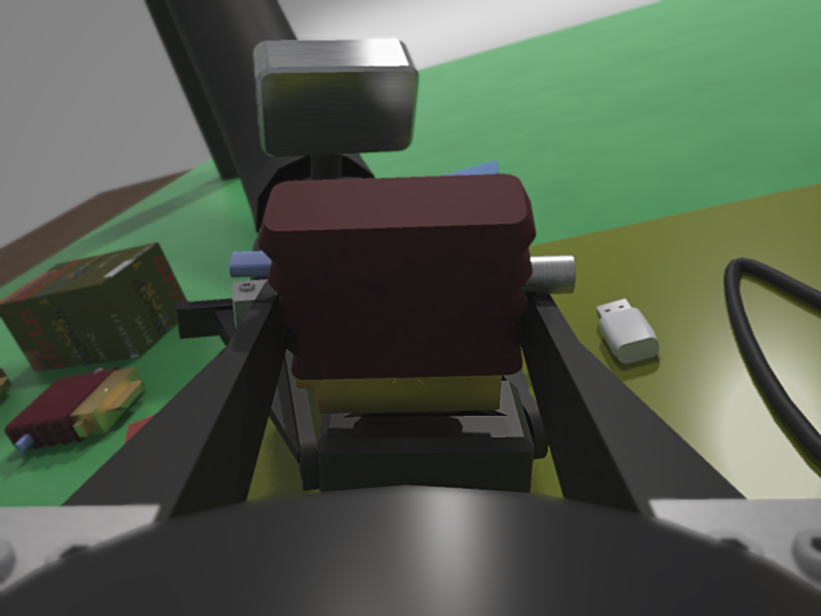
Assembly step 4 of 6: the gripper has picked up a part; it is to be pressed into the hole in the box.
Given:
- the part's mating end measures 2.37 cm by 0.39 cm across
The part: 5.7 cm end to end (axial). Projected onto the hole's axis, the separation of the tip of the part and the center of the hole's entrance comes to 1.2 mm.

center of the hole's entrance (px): (424, 406)
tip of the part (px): (411, 407)
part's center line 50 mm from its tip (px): (397, 235)
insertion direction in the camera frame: [0.00, 0.91, 0.42]
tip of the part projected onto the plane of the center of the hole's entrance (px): (411, 411)
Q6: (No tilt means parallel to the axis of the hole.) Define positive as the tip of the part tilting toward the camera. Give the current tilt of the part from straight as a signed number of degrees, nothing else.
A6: -21.5
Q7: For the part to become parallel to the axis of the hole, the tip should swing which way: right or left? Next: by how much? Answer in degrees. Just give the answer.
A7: left, 2.3°
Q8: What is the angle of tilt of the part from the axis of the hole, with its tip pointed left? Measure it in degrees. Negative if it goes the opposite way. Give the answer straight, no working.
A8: -2.3
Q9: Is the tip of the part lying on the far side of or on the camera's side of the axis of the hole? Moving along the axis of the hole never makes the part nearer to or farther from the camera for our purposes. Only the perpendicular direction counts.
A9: camera's side
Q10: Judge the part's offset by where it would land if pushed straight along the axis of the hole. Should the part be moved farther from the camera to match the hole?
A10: Yes
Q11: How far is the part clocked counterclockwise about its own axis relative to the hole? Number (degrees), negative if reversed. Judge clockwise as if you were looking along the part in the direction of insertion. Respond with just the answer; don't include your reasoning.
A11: -1.5
